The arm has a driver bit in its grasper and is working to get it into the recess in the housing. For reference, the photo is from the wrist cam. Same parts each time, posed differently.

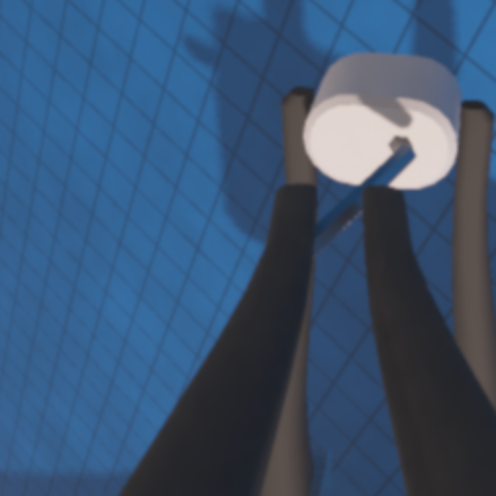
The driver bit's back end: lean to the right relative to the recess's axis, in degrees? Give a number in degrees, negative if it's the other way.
-21
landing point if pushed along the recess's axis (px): (412, 133)
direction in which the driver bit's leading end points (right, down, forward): [0.52, -0.43, 0.74]

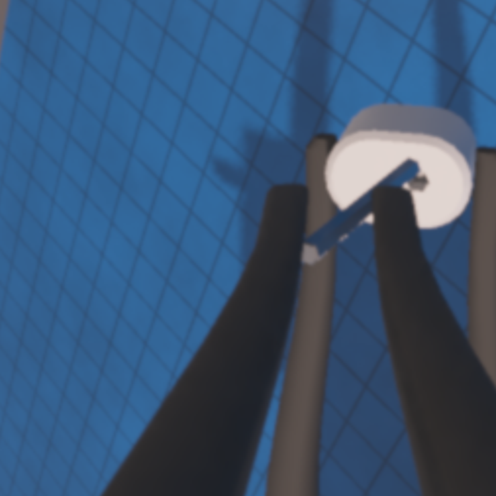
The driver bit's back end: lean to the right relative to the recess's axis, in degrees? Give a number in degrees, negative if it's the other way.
-15
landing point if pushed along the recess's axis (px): (421, 142)
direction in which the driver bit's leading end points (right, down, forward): [0.48, -0.32, 0.82]

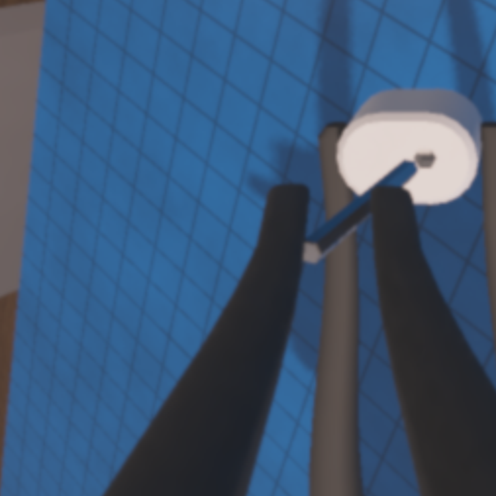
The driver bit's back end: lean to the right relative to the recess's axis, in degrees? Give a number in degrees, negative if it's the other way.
-13
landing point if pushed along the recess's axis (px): (425, 130)
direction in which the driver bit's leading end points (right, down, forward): [0.46, -0.30, 0.84]

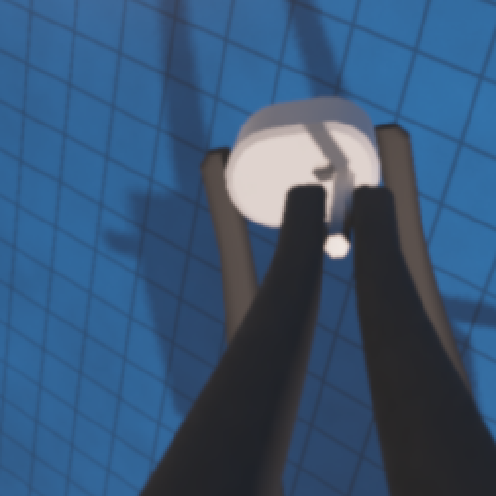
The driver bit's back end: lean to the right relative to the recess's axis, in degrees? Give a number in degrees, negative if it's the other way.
-2
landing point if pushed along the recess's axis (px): (345, 168)
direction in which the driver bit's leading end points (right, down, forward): [0.04, -0.23, 0.97]
